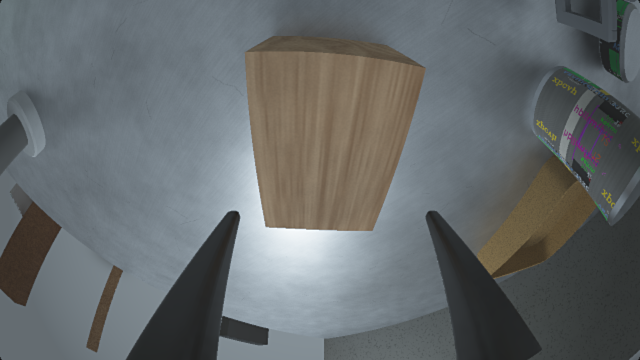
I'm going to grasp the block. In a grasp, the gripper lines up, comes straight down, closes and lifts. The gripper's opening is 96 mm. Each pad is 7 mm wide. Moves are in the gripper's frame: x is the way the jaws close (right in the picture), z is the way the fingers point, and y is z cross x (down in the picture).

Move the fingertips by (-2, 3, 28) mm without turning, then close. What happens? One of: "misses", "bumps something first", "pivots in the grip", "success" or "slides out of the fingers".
success

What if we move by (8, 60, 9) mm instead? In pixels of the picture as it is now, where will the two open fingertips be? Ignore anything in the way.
(273, 257) and (403, 255)

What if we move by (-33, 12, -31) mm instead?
(174, 271) and (369, 283)

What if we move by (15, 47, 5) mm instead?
(280, 254) and (419, 250)

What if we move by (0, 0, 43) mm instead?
(256, 161) and (404, 163)
